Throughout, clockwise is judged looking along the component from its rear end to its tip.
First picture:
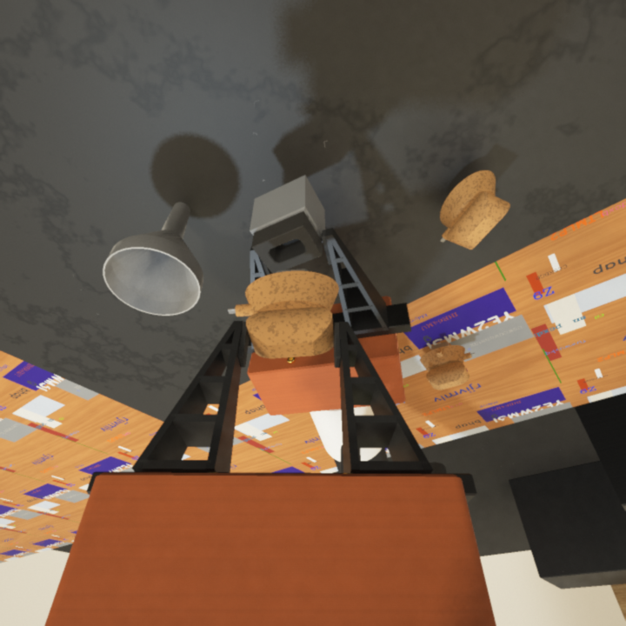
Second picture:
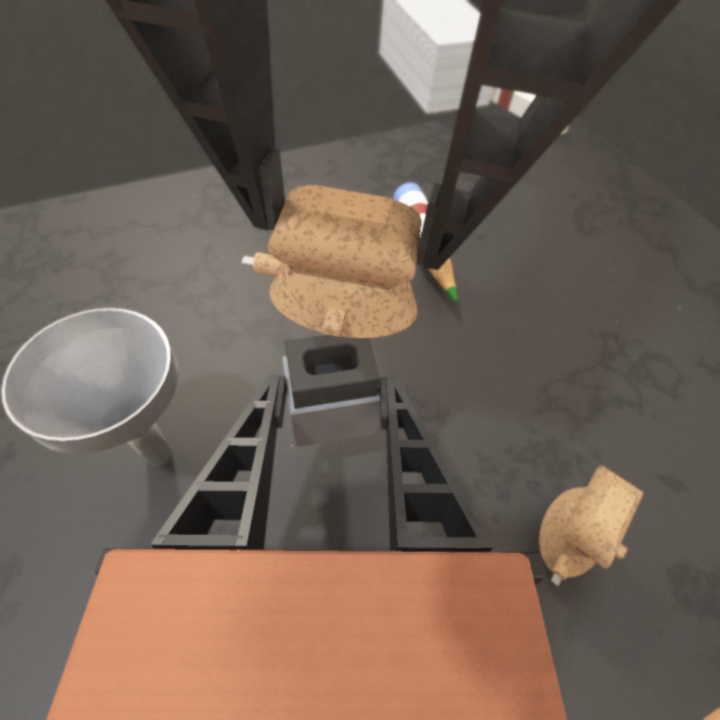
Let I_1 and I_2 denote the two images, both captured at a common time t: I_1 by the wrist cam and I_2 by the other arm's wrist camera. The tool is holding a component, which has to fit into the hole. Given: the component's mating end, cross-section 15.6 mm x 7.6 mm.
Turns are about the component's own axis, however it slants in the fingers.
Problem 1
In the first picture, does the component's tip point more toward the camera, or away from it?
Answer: away
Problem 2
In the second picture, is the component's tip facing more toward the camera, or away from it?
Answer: away
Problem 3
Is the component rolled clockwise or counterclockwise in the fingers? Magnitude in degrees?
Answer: 6° counterclockwise
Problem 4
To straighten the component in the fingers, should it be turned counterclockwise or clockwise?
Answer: clockwise
